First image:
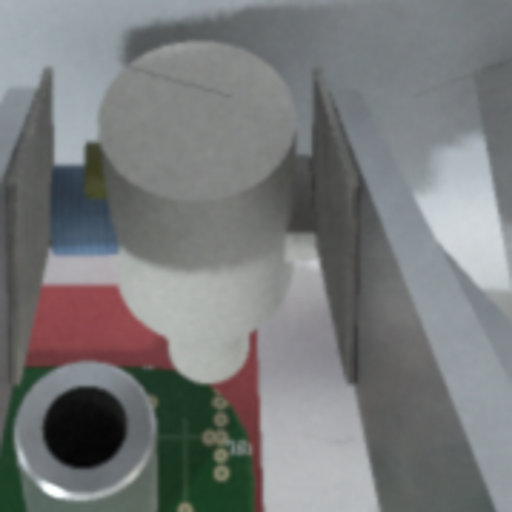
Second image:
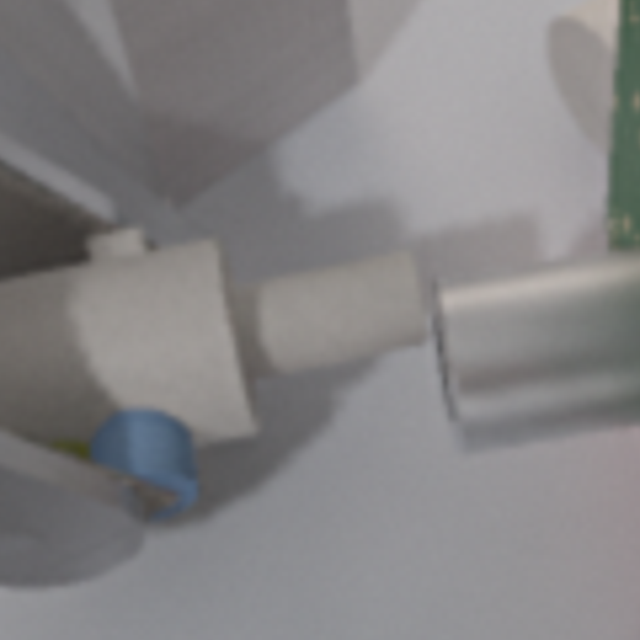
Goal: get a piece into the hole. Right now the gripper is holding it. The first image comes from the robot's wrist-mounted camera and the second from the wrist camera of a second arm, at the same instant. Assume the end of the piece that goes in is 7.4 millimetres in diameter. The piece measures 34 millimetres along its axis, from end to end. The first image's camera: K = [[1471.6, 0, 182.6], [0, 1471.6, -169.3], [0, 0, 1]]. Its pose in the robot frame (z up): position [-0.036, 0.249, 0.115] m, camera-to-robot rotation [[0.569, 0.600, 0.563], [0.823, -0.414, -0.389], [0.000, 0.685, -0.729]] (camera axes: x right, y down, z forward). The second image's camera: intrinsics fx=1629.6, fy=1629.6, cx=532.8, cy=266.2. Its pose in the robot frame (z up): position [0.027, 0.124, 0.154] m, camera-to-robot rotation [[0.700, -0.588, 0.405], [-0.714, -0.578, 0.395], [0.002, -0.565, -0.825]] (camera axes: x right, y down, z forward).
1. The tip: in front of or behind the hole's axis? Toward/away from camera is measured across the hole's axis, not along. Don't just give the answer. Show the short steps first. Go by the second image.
The second image: tip at (420, 296), hole at (443, 368)
The first image: tip at (208, 347), hole at (85, 426)
Let g be the gap along the axis, d the offset away from the second image's camera, and s the offset downward in the second image
s ≈ -5.5 mm
In the second image it looks 0.8 mm out along the axis: 1.0 g + 0.04 d = 0.8
In the first image it looks 5.2 mm out along the axis: 0.42 g + 0.69 d + 0.59 s = 5.2
Solving: g = 0.3 mm, d = 12.0 mm
So: Behind
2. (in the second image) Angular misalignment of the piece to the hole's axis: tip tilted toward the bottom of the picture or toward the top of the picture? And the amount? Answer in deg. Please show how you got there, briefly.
Tip at (420, 296)
30 mm back along its center line: (30, 378)
If it were straight, that would be at (26, 359)
The difference has a component of 19.4 px toward the bottom of the picture
At about 13.26 px/mm, that's 19.4 / 13.26 = 1.5 mm
Its rear end leans asin(1.5 / 30) = 3° that way, so its tip points toward the top of the picture
So: Up, 3°
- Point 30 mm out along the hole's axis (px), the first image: (66, 245)
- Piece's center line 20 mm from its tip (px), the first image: (202, 223)
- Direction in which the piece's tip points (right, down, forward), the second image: [0.97, -0.20, 0.10]
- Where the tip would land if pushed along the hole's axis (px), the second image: (424, 296)
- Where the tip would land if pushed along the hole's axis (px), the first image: (208, 349)
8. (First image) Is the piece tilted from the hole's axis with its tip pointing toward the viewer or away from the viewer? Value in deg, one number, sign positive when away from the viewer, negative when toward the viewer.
-2
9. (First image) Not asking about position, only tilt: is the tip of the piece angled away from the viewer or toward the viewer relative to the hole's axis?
Toward
